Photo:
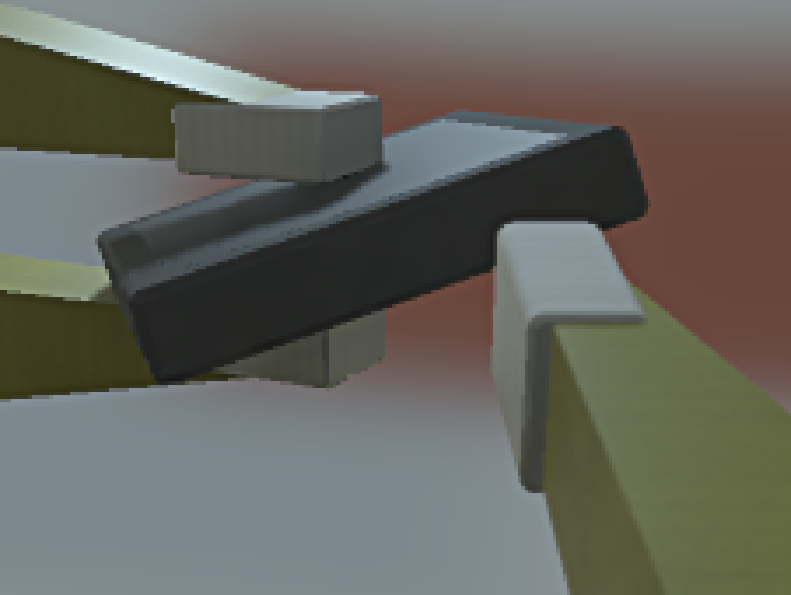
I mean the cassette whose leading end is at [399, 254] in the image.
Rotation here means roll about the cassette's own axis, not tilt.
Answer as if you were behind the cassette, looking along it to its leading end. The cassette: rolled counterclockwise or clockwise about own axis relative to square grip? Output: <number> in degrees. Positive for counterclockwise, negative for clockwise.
-15.3
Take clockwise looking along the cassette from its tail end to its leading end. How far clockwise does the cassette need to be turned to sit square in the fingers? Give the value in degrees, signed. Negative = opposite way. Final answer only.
-15.3
